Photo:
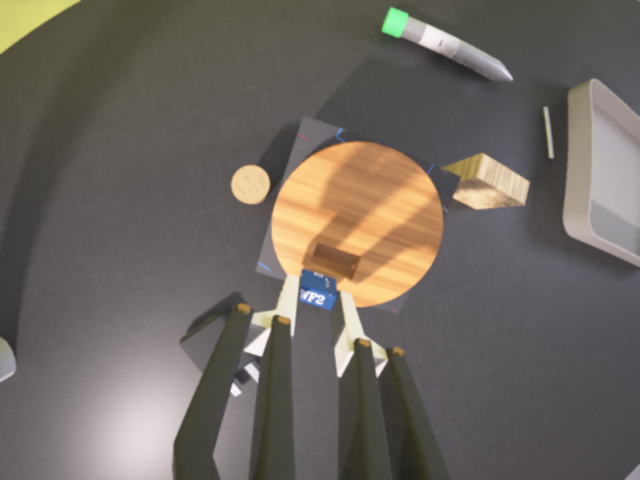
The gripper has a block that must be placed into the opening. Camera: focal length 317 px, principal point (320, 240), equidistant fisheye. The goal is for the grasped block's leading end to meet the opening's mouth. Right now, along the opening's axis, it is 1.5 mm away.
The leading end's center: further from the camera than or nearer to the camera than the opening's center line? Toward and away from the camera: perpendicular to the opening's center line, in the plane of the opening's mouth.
further

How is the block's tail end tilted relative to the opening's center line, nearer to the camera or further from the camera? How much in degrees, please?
nearer, 2°
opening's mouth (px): (334, 261)
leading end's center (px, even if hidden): (316, 280)
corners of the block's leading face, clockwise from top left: (302, 269), (334, 279), (329, 291), (298, 281)
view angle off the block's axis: 25°
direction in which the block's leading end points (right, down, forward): [-0.02, -0.31, 0.95]
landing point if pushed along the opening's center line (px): (316, 279)
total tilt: 2°
